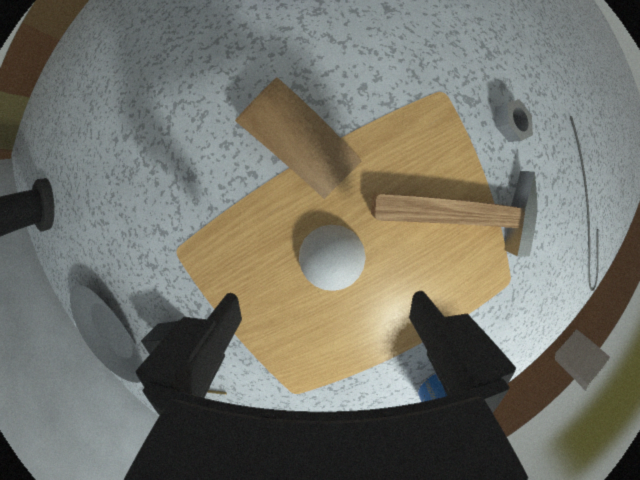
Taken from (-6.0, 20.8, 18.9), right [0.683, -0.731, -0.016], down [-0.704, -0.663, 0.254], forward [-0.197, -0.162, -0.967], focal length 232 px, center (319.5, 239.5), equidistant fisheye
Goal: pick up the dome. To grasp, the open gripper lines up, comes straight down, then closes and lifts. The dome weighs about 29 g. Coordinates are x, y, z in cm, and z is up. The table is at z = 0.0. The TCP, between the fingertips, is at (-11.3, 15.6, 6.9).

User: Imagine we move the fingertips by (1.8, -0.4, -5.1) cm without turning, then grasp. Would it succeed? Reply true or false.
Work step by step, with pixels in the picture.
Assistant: Open fingertips: (277, 264) and (407, 262)
Their height above the table: 1.8 cm
Way in: clear.
The fingers overlap it by 1.0 cm from their tips.
They meet a corner or a slope.
That's too steep for friction to hold.
Answer: false

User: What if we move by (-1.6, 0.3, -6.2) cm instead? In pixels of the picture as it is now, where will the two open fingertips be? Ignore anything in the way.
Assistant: (250, 280) and (370, 279)

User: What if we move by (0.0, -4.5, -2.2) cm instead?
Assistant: (298, 329) and (432, 322)
